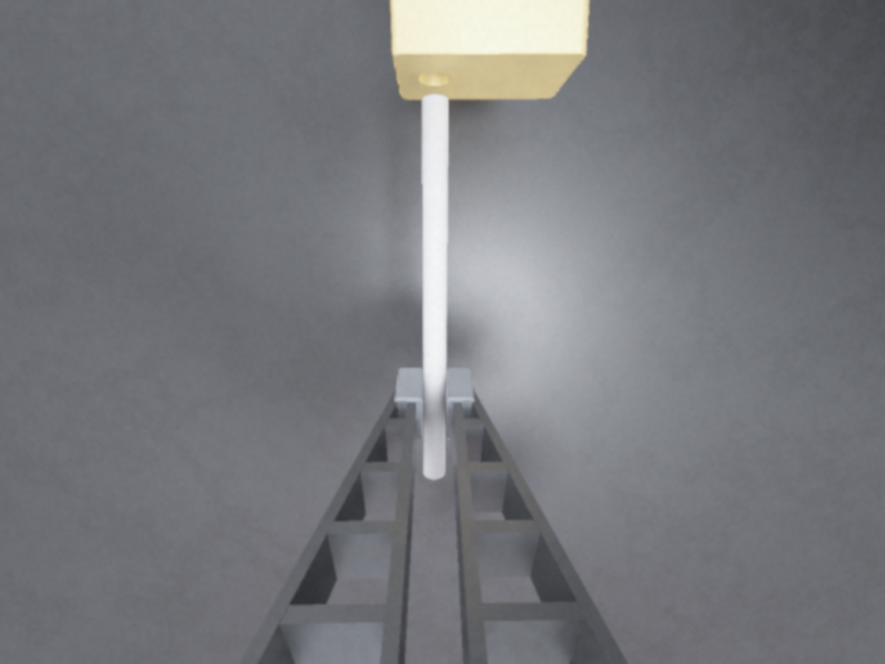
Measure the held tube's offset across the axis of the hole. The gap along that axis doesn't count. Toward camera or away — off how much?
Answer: 2 mm away from the camera.
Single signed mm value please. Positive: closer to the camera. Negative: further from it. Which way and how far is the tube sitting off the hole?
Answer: -2
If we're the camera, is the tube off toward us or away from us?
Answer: away from us
